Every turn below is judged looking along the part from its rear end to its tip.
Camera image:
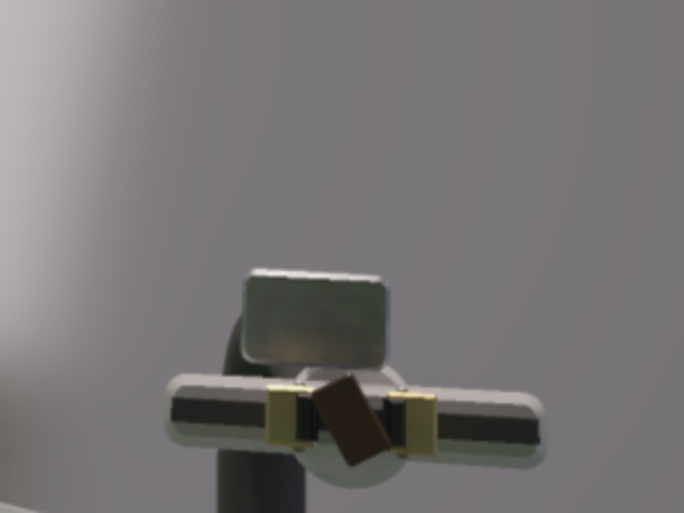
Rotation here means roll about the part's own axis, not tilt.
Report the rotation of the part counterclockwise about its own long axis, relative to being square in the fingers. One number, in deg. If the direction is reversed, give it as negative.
-29
